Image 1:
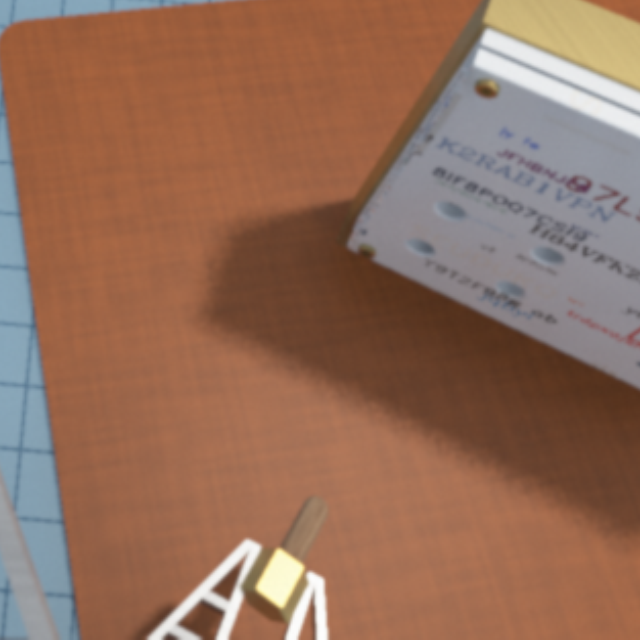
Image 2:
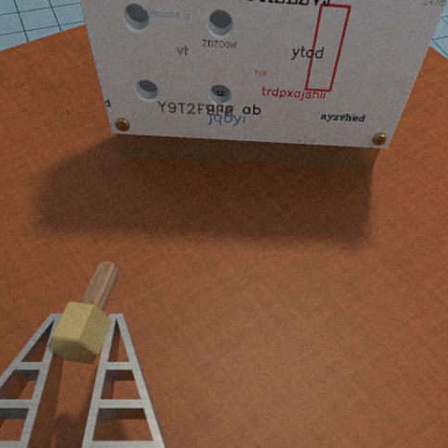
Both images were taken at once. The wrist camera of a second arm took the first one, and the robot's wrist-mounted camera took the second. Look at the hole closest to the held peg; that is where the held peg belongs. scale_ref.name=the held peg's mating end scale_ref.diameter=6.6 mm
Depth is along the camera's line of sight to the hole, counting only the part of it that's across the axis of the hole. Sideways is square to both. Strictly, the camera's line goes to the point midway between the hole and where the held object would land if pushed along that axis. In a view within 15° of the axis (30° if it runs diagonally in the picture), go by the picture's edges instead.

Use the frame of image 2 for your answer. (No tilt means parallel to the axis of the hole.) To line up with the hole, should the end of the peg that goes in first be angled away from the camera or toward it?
toward
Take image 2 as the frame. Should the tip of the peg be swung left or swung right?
It should be swung left.
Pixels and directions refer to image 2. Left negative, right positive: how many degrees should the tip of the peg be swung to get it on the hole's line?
-11°
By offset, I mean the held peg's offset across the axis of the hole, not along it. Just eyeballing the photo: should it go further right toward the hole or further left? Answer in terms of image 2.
It should go further right.
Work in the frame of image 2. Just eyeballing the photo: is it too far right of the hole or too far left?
It's too far left.
